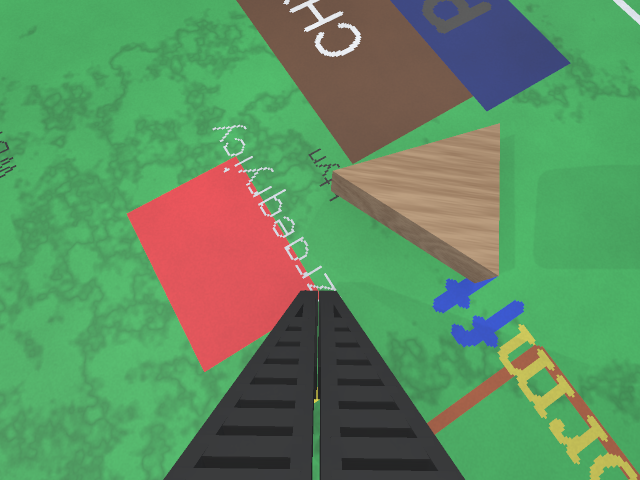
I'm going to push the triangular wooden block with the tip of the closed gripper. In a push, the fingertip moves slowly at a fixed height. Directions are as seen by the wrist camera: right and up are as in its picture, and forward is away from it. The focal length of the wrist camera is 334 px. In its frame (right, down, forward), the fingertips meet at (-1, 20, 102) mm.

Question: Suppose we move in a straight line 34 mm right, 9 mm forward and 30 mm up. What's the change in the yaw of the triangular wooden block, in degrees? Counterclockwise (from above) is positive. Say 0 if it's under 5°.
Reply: 0
